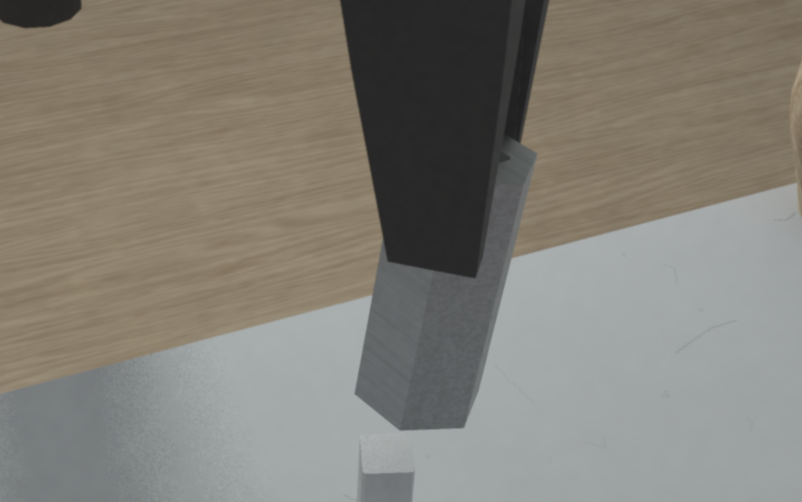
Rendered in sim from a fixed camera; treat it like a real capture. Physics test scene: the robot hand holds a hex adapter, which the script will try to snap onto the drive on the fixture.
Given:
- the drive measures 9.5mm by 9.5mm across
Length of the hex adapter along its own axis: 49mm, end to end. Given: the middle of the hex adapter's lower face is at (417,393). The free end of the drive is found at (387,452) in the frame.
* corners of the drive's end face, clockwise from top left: (359,434), (410,432), (415,472), (362,473)
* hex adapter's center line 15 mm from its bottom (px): (432,325)
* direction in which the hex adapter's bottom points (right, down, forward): [-0.17, 0.83, 0.53]
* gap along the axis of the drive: 13.1 mm
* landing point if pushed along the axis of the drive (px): (412,443)
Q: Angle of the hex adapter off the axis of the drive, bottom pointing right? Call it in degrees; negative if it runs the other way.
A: -6
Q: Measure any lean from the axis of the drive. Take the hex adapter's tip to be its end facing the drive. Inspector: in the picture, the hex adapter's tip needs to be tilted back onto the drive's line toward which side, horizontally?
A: Right
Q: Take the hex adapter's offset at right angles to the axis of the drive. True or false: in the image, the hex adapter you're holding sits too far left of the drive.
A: False
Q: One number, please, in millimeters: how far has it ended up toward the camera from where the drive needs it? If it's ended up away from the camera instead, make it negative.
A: -2.8 mm
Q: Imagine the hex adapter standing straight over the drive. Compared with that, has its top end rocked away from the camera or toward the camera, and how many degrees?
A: Away from the camera, 8 degrees.
